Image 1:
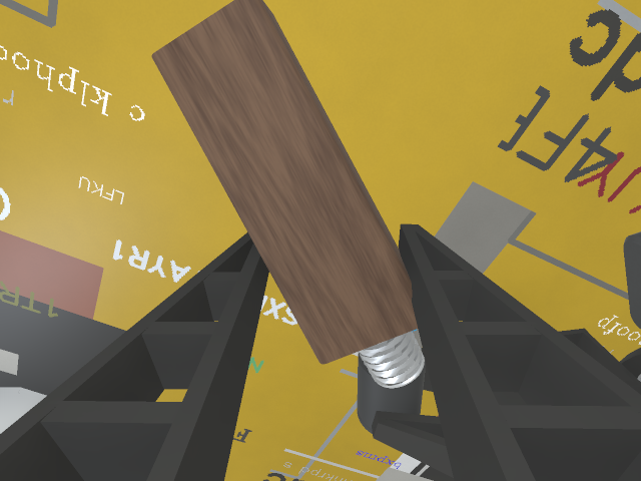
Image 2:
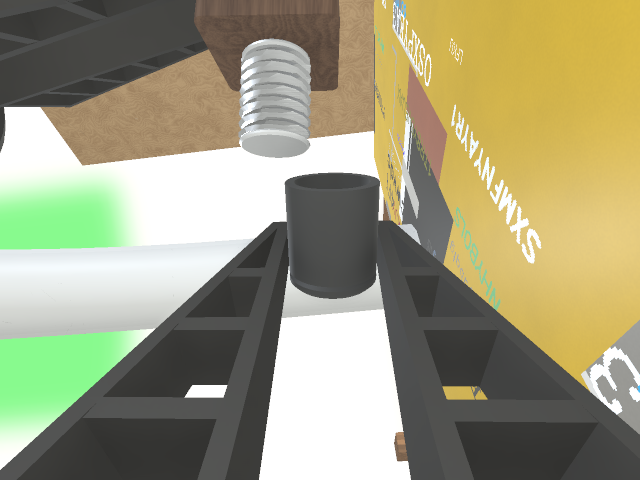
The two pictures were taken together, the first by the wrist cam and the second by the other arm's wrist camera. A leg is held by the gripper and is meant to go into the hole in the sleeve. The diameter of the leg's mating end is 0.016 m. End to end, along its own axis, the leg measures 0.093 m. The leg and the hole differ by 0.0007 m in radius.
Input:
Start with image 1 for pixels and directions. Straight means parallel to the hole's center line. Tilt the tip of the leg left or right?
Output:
Left
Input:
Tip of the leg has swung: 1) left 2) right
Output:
2
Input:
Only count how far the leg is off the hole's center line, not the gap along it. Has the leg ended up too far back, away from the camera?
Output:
No
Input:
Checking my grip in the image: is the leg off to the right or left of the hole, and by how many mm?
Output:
Right, 2.3 mm
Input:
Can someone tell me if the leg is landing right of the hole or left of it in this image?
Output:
It's landing right of it.
